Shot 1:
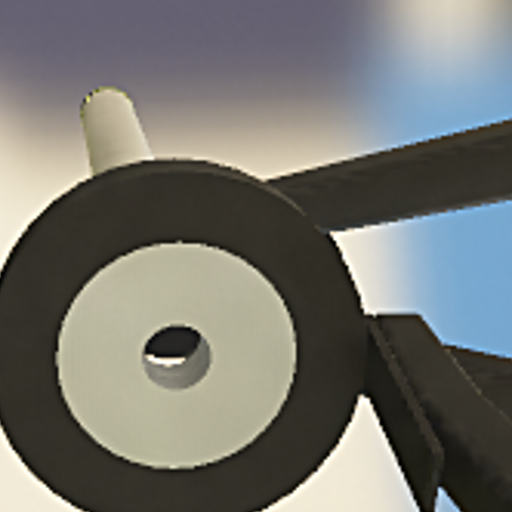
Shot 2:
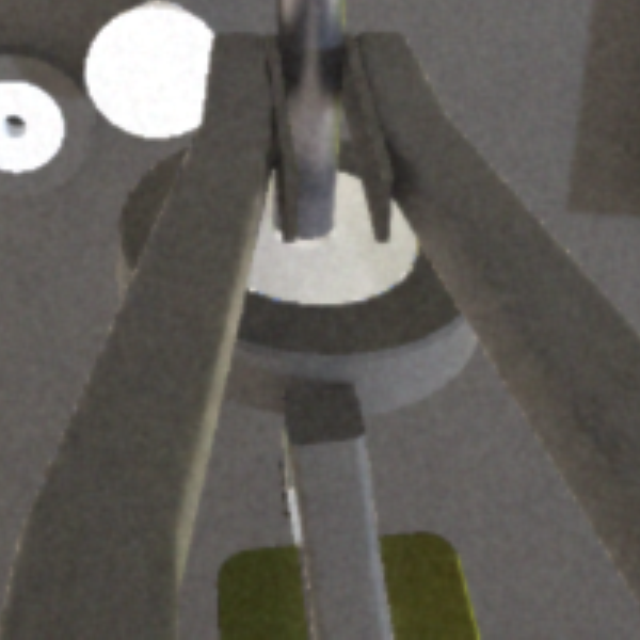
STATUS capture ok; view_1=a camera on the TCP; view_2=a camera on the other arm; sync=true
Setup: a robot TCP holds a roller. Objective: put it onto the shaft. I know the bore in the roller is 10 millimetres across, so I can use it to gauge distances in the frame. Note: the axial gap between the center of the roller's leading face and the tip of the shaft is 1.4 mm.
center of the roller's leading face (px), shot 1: x=168, y=334
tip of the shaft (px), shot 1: x=168, y=331
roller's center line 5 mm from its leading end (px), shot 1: x=172, y=346
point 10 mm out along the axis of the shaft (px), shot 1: x=176, y=358
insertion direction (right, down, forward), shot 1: [0.00, -0.25, 0.97]
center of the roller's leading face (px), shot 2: x=301, y=226
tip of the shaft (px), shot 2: x=302, y=219
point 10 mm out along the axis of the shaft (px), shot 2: x=300, y=274
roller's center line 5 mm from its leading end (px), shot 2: x=299, y=254
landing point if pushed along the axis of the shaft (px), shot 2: x=302, y=218
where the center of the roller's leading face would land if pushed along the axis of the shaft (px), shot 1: x=167, y=330
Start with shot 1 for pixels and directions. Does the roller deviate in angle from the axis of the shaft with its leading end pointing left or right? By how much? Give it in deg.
1 degree left
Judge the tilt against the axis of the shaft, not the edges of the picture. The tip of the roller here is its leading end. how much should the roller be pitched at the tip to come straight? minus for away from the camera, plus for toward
+2°
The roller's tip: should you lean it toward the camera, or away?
toward
